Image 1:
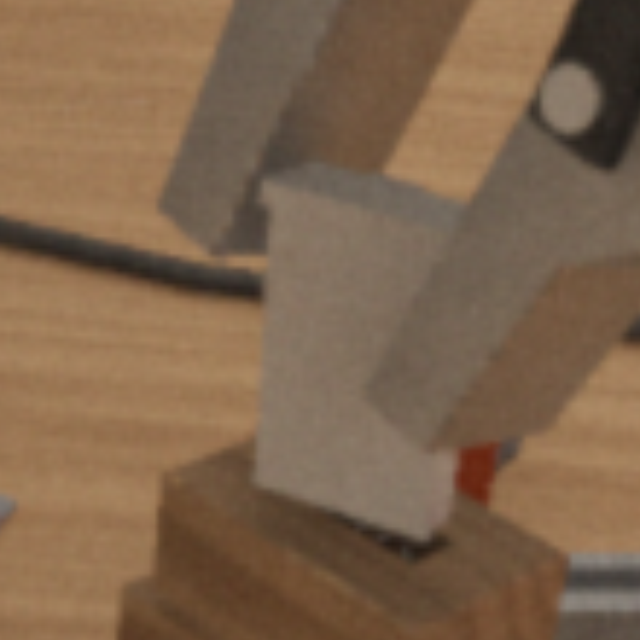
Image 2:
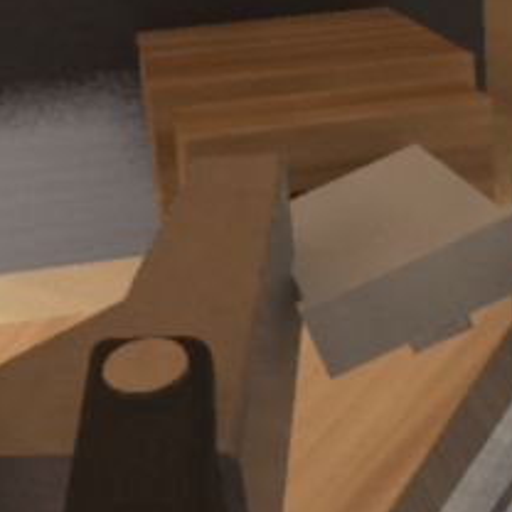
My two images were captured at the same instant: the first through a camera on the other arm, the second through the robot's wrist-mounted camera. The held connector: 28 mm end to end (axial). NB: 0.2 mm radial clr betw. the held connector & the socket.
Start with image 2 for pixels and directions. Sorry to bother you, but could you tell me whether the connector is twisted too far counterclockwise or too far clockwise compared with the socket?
Counterclockwise

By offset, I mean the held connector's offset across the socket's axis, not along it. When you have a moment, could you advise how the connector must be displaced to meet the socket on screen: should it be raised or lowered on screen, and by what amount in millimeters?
Lowered, 1.8 mm

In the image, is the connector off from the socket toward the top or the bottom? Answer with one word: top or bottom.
top

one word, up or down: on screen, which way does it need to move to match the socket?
down

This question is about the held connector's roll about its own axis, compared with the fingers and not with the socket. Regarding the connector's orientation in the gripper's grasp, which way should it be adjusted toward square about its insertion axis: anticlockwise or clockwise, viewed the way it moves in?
Clockwise

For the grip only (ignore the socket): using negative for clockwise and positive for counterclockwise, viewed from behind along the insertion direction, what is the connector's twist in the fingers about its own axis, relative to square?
20°

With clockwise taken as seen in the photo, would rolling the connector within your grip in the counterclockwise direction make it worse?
Yes

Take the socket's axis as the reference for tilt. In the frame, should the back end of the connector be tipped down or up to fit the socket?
down

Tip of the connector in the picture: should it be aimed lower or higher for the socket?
higher
